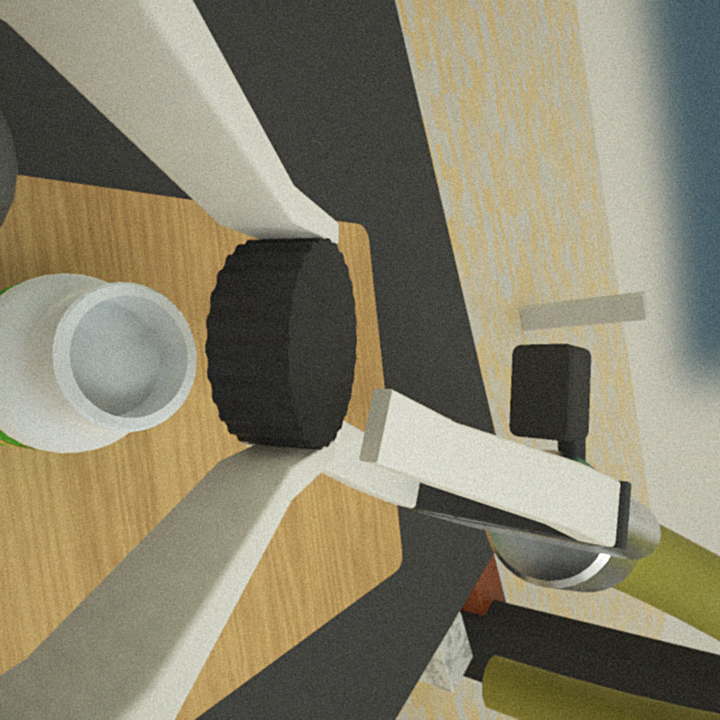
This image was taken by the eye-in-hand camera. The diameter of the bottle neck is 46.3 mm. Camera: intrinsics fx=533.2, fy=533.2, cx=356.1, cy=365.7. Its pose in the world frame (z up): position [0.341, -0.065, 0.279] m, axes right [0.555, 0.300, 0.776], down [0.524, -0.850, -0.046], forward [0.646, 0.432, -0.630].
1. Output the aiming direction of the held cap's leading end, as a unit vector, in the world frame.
[-0.38, -0.14, -0.91]

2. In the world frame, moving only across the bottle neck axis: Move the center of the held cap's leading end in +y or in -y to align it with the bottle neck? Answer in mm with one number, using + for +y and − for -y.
-4

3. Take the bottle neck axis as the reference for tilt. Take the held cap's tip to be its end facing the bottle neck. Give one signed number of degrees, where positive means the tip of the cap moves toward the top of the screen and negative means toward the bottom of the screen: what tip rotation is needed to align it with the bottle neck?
-7.2

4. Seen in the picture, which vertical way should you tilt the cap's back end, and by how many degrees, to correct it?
Up, 7.2°

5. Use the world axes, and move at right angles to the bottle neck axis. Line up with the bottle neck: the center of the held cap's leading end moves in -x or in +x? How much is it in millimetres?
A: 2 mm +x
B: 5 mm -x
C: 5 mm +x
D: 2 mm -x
B

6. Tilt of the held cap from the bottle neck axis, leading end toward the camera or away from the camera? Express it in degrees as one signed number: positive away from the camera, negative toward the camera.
-22.9

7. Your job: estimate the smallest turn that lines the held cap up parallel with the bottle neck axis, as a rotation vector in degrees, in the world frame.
[8, -22, 0]

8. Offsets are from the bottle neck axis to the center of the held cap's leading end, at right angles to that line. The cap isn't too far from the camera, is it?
Yes, it is.

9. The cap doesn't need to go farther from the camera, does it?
No, it doesn't.
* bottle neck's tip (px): (133,356)
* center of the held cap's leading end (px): (259,342)
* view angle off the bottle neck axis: 28.5 degrees
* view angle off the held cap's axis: 64.0 degrees
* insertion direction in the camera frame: [-0.78, 0.05, 0.63]
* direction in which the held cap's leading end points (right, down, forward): [-0.96, -0.04, 0.27]
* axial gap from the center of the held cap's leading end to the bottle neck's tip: 51 mm
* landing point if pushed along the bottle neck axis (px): (154,354)
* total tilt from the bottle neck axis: 23.9 degrees
